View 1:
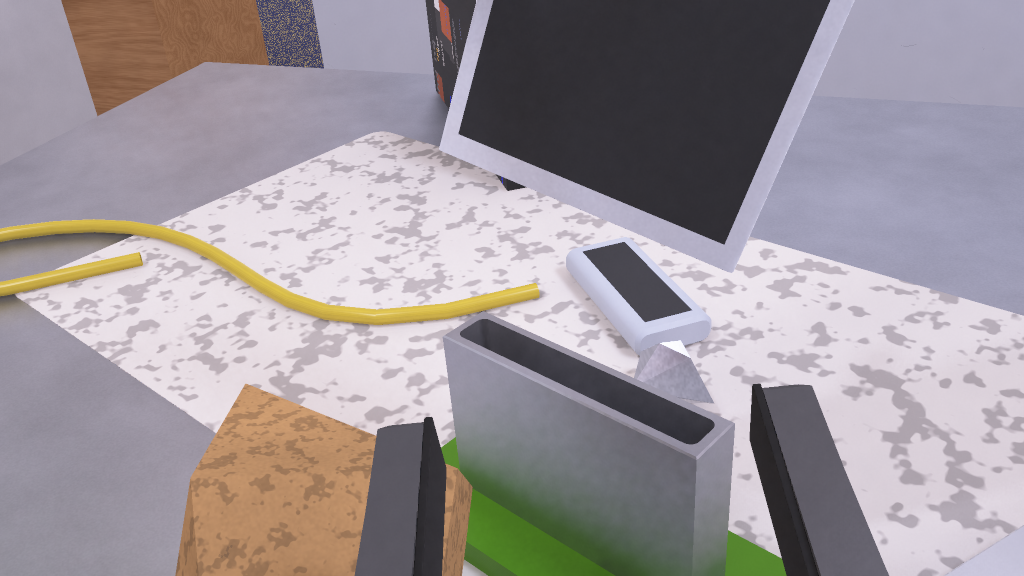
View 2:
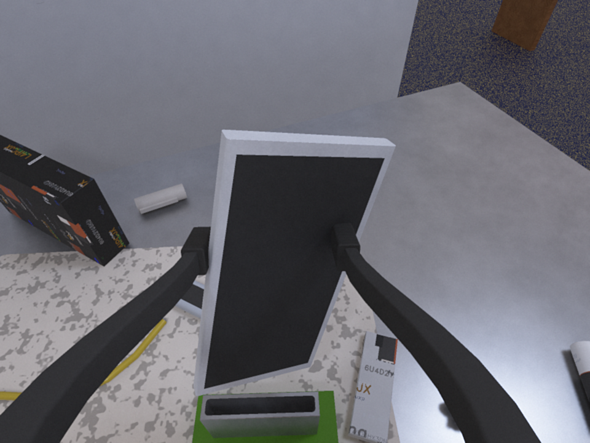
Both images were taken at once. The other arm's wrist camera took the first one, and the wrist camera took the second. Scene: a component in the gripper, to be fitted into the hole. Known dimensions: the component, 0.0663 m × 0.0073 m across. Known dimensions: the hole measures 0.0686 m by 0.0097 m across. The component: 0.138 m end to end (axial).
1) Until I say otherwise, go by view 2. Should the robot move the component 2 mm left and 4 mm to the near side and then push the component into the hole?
Not yet. Swing the component's top 17 degrees left and 10 degrees to the near side, pivoting on its lower end. Turn it 20 degrees clockwise, as seen from its top. Then make that move, and slide it straight in.
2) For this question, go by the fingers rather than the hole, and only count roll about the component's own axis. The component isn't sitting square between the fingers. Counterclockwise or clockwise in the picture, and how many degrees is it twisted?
Counterclockwise, 22°
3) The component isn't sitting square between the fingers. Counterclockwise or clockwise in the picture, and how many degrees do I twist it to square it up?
Clockwise, 22°
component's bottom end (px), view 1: (584, 204)
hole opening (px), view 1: (576, 374)
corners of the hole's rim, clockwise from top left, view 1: (456, 334), (483, 317), (719, 423), (693, 447)
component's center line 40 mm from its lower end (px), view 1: (649, 15)
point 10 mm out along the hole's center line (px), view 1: (574, 338)
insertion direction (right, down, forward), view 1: [0.07, 0.86, 0.51]
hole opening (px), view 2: (260, 405)
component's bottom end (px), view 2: (255, 374)
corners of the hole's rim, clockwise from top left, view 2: (206, 398), (314, 395), (315, 411), (204, 415)
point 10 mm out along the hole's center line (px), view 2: (259, 400)
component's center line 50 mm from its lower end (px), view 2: (271, 312)
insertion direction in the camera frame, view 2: [0.01, 0.66, 0.75]
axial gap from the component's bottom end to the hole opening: 41 mm
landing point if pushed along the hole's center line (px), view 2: (261, 397)
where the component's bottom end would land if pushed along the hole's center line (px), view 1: (590, 366)
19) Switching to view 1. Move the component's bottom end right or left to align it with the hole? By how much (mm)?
left, 3 mm
